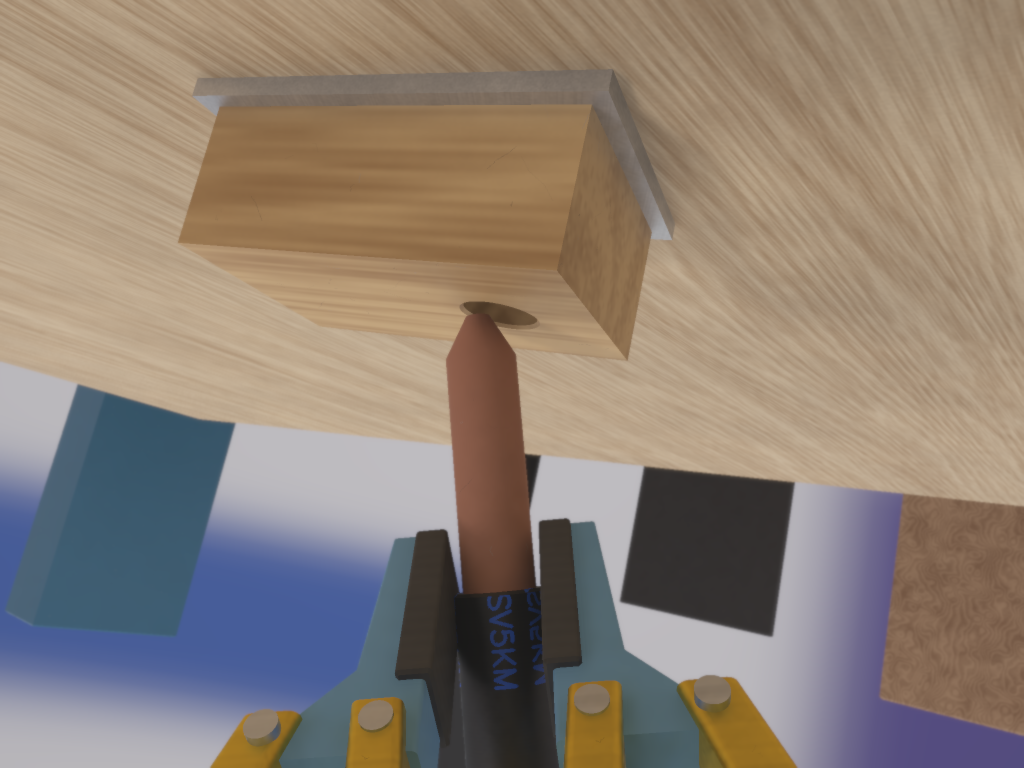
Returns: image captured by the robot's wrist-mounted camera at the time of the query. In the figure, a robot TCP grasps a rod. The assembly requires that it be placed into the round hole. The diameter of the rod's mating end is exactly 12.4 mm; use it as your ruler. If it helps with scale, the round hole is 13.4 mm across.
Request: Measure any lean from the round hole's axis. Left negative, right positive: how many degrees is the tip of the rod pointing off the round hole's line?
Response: -16.8°
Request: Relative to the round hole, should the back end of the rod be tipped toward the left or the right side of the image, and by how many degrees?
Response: Toward the left side, 16.8 degrees
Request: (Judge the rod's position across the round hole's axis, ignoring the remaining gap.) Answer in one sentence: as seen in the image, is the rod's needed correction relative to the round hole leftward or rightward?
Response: Its needed correction is rightward.
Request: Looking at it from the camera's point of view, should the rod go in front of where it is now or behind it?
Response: front
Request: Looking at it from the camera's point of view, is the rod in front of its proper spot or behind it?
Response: behind
